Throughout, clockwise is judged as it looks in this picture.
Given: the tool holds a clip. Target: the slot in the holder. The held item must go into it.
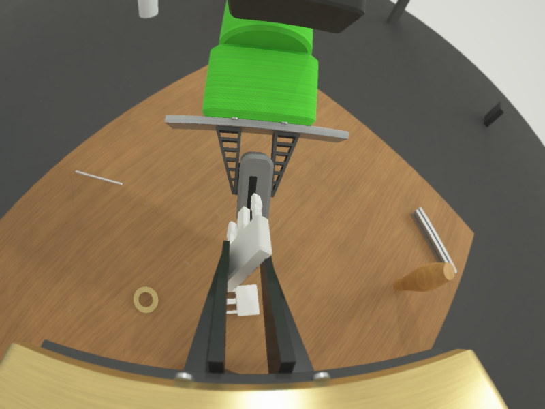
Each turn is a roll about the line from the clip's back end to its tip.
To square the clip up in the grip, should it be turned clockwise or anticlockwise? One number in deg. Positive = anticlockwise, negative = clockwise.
31
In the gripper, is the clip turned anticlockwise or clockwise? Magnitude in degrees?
31° clockwise
